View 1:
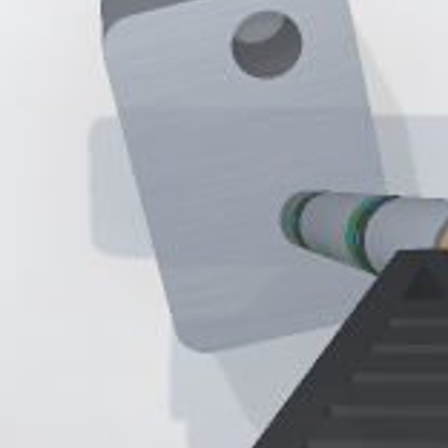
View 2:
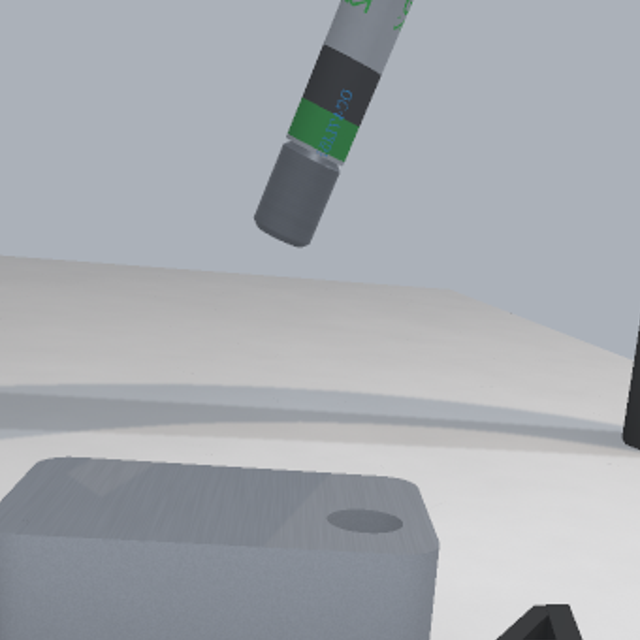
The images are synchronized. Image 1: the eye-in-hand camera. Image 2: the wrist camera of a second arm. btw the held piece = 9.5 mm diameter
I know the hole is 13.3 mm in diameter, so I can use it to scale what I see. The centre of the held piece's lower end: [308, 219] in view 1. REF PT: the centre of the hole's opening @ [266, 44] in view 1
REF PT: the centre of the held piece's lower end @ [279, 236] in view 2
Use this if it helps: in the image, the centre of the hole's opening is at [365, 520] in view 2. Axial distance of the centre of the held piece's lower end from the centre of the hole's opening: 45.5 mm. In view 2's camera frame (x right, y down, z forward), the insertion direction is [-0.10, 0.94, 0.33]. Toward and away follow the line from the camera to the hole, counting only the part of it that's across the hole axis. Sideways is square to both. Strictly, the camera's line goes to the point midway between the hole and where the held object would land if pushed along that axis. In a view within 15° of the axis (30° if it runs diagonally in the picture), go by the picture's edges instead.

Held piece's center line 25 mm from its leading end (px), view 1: [329, 224]
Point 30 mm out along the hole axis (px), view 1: [286, 92]
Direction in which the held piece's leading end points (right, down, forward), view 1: [0.03, 0.00, 1.00]
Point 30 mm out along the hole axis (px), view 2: [379, 346]
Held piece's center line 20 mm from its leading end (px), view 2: [330, 112]
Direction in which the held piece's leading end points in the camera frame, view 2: [-0.44, 0.84, 0.32]
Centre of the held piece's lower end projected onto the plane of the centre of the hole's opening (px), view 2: [266, 512]
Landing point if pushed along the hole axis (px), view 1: [275, 130]

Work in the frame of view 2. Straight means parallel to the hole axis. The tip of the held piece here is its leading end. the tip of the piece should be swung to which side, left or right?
right

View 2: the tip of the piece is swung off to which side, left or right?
left

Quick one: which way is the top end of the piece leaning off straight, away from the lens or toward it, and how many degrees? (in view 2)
Toward the lens, 3°

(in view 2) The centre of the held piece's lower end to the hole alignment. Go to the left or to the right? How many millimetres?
Right, 17 mm

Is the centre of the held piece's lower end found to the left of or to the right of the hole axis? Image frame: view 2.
Left
